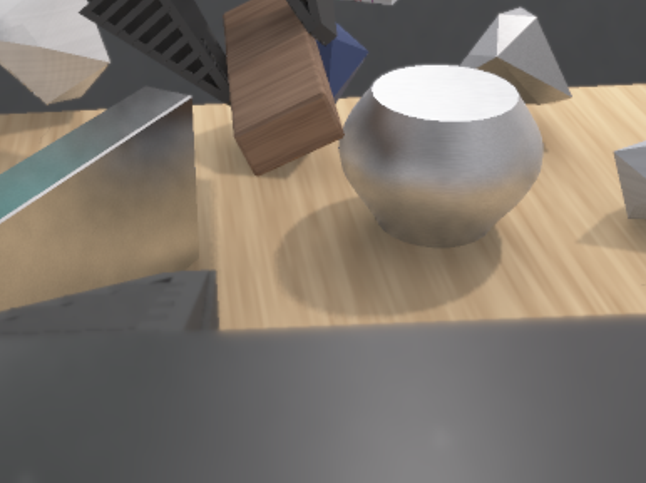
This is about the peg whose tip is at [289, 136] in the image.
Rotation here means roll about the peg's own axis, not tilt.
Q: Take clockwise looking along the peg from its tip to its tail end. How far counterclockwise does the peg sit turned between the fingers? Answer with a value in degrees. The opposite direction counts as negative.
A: -15
